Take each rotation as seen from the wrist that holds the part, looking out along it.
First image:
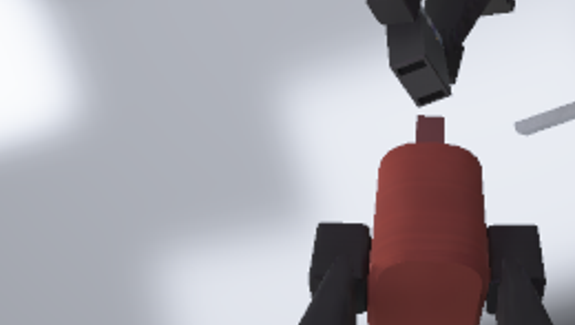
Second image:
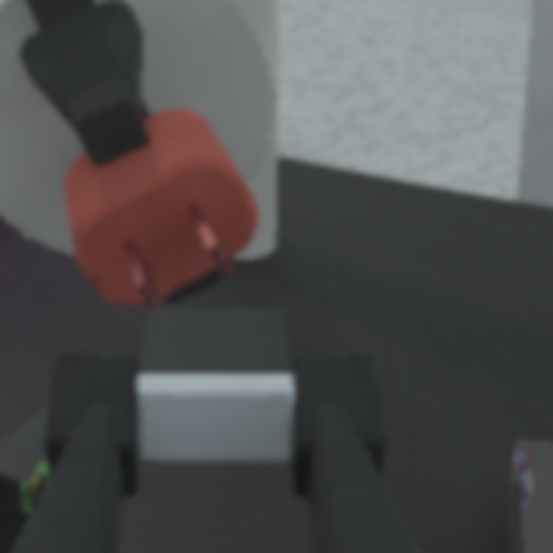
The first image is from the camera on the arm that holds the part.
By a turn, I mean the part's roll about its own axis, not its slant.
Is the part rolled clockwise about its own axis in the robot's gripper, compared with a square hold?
Yes
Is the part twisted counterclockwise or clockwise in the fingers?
Clockwise
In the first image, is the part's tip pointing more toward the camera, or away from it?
Away
